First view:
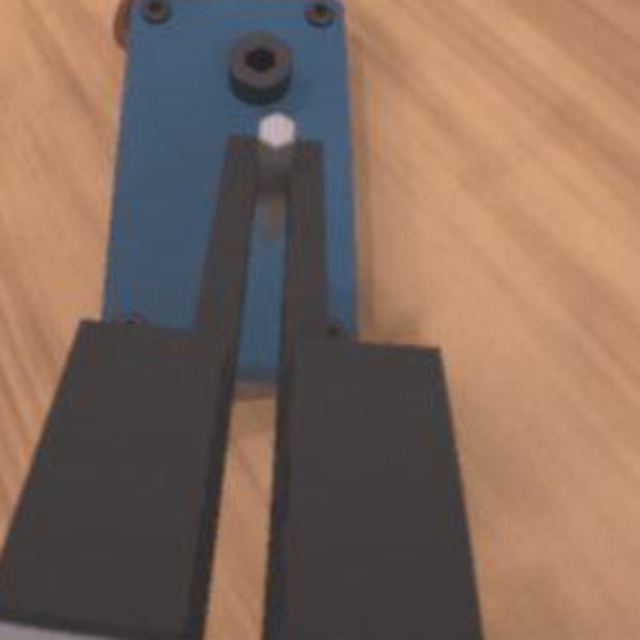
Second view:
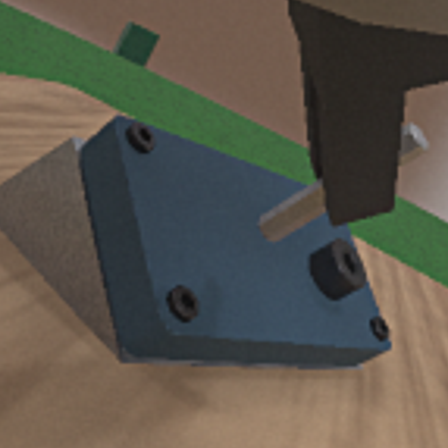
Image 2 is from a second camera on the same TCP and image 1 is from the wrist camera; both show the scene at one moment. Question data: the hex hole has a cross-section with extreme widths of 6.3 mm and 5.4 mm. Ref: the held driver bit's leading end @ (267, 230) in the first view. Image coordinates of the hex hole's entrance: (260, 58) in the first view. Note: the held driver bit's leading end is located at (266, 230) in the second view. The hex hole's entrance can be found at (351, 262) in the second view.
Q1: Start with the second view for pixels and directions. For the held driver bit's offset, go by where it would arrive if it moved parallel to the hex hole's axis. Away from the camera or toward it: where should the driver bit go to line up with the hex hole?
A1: Away from it
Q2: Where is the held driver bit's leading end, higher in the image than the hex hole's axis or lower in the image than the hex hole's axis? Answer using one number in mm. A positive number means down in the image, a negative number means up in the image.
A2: -14.5
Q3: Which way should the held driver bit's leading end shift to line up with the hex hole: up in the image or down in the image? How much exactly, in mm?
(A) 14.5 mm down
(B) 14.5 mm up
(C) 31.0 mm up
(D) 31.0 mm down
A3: A
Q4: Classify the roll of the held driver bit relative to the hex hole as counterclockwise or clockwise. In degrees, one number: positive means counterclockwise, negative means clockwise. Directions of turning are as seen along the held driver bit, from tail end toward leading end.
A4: -4
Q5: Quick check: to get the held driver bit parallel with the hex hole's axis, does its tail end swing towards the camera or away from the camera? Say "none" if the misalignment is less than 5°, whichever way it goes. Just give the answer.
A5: none
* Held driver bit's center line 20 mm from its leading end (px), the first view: (272, 177)
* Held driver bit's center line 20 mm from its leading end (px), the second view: (352, 177)
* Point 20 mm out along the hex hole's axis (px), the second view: (422, 222)
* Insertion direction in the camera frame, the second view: [-0.80, 0.42, 0.43]
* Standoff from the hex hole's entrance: 4.5 mm
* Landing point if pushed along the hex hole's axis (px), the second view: (248, 241)
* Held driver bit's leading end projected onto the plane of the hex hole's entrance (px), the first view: (267, 241)
